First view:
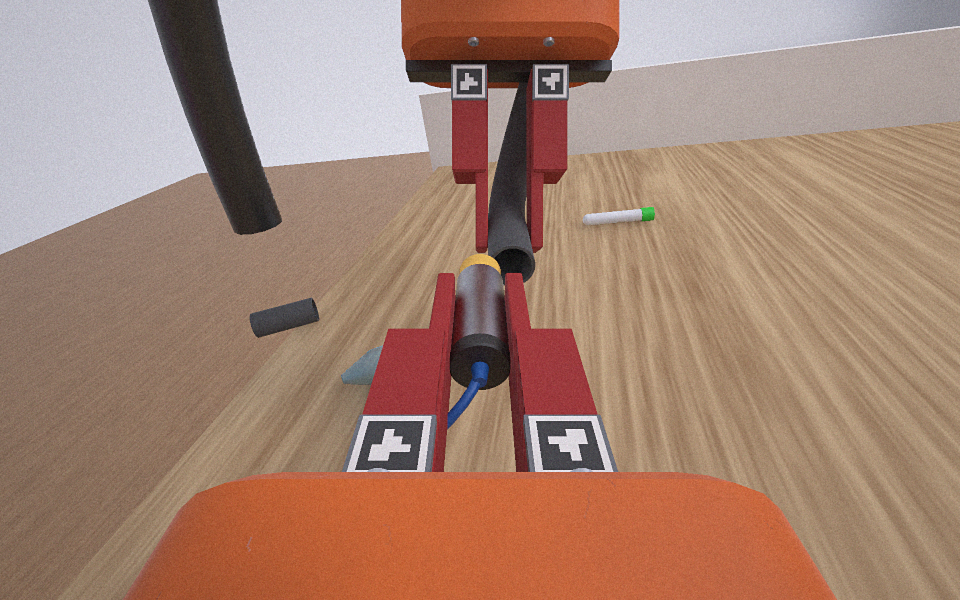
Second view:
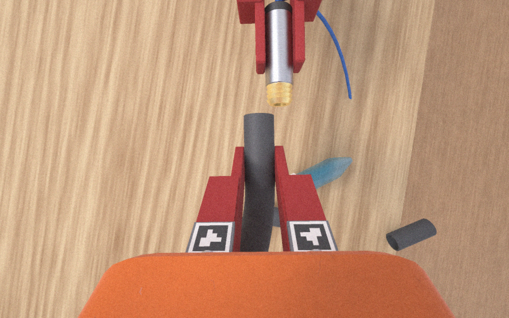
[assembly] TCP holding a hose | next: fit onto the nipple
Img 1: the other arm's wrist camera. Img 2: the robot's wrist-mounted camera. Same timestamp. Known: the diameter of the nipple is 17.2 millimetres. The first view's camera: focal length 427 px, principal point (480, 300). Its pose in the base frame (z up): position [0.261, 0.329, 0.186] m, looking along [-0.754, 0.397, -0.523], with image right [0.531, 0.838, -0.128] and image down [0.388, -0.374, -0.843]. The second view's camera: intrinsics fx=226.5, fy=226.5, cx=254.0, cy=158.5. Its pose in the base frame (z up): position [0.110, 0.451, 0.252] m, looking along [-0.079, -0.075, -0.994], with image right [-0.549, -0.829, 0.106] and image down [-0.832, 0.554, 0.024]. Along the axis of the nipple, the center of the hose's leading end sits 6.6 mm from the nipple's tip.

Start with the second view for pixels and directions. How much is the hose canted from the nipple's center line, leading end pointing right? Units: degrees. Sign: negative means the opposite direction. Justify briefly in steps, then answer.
Leading end at (258, 115)
30 mm back along its center line: (259, 159)
If it were straight, that would be at (259, 159)
The difference has a component of 0.0 px left
At about 1.47 px/mm, that's 0.0 / 1.47 = 0.0 mm
Its rear end leans asin(0.0 / 30) = 0° that way
Answer: 0

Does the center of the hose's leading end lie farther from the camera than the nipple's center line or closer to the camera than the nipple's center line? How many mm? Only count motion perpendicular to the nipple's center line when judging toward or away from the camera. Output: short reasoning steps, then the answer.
The second view: leading end at (258, 115), nipple at (279, 104)
The first view: leading end at (512, 266), nipple at (480, 269)
Let g be the gap along the axis, d the offset away from the second view's camera, and s the offset to the right in the second view
s ≈ -14.2 mm
In the second view it looks 6.6 mm out along the axis: 0.98 g + 0.22 d + 0.01 s = 6.6
In the first view it looks 1.2 mm out along the axis: 0.48 g - 0.88 d + 0.04 s = 1.2
Solving: g = 6.5 mm, d = 1.6 mm
Answer: Farther, 1.6 mm
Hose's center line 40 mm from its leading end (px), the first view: (507, 230)
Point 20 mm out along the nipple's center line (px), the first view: (480, 248)
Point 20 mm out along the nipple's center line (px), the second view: (280, 134)
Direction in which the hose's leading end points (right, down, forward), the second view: [-0.02, -1.00, -0.01]
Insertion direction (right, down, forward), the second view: [-0.02, -1.00, -0.01]
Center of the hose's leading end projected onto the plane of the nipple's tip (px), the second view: (258, 105)
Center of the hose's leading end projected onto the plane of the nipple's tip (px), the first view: (513, 273)
